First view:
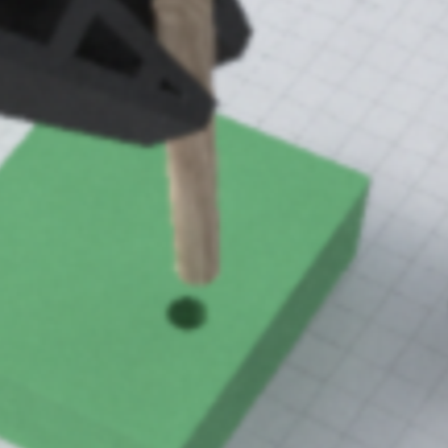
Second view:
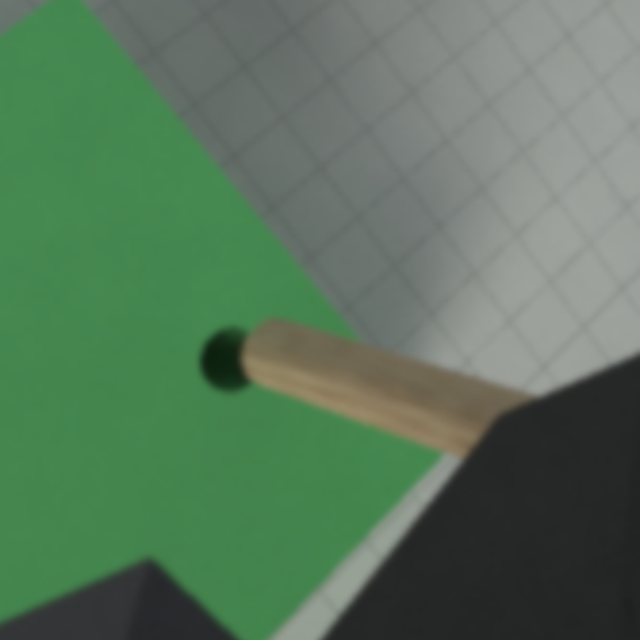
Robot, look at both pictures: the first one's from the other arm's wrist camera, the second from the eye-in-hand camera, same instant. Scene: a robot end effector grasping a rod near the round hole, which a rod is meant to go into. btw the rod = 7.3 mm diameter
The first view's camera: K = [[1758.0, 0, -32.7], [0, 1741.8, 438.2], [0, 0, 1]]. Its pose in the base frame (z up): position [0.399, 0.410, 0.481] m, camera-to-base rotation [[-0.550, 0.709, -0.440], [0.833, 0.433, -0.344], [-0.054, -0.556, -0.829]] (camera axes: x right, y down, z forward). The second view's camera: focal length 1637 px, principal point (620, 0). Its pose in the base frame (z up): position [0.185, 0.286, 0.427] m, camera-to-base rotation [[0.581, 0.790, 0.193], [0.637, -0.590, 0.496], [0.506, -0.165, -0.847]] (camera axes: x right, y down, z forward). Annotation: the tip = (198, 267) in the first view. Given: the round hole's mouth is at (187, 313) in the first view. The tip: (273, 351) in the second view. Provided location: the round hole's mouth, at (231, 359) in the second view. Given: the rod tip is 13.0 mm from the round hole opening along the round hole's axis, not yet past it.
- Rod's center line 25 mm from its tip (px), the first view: (194, 195)
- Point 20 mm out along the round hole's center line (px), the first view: (193, 239)
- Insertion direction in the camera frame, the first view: [0.05, 0.56, 0.83]
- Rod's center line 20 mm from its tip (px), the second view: (371, 384)
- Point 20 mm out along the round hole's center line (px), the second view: (289, 363)
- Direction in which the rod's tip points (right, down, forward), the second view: [-0.66, 0.00, 0.76]
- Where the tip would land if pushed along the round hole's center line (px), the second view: (236, 349)
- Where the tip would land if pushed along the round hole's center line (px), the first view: (194, 314)
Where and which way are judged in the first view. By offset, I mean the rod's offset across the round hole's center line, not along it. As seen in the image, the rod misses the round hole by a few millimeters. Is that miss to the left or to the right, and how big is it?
To the right, 1.2 mm
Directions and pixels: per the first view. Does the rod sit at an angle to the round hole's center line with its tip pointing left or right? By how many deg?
4° right
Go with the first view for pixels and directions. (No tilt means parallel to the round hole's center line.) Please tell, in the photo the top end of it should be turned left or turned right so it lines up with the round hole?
right
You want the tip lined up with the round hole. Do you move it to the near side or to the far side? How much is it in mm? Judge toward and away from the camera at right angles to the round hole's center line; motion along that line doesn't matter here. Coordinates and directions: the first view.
0.1 mm to the far side
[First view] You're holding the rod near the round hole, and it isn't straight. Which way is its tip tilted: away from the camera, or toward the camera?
away
